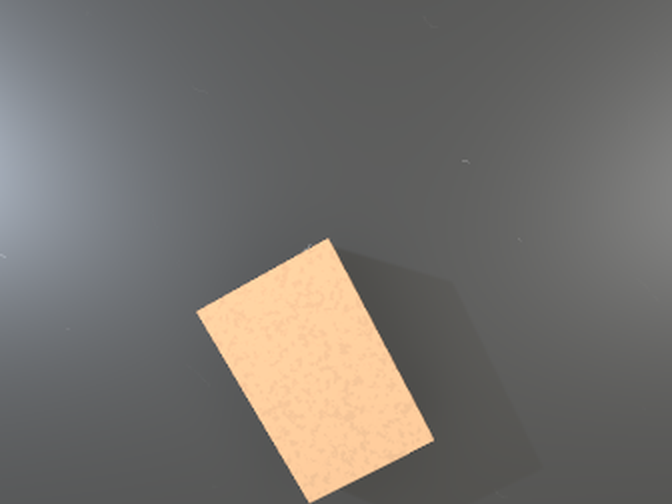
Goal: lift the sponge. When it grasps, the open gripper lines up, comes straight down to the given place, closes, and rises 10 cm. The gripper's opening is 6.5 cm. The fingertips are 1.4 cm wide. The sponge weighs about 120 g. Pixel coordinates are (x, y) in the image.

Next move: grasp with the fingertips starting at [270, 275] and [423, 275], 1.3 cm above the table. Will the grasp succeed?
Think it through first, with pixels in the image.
Way in: a finger hits the sponge at [250, 281].
Answer: No.
